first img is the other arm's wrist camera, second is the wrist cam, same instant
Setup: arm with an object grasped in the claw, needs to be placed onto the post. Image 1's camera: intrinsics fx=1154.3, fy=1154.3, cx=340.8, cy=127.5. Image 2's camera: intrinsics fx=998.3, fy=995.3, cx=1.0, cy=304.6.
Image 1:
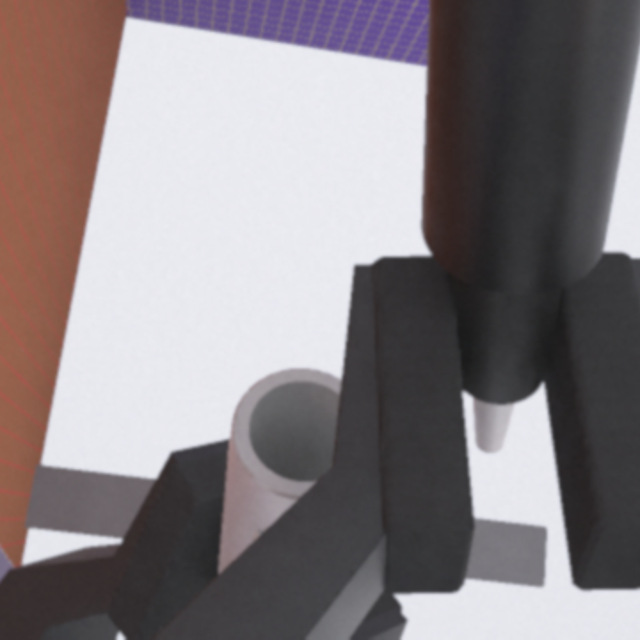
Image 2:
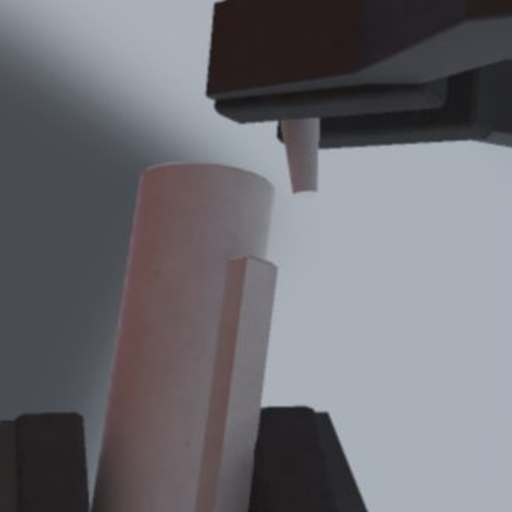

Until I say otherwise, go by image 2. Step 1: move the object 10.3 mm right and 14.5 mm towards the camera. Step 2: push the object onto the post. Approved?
Not yet. That move goes the wrong way. Tilt the object's tail end 10 degrees right and 3 degrees away from the camera, pivoting on its leading end. Shift the object 10.3 mm right and 14.5 mm away from the camera. Then guide it straight on.
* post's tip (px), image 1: [489, 440]
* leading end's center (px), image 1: [303, 429]
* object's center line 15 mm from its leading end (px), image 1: [291, 497]
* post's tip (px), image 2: [305, 194]
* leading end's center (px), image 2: [207, 183]
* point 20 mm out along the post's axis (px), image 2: [317, 365]
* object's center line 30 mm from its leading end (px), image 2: [167, 468]
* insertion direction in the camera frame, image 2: [-0.03, -0.99, 0.15]
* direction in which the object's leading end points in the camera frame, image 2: [0.16, -0.98, 0.15]
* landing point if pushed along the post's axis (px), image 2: [206, 170]
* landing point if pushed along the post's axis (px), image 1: [303, 421]
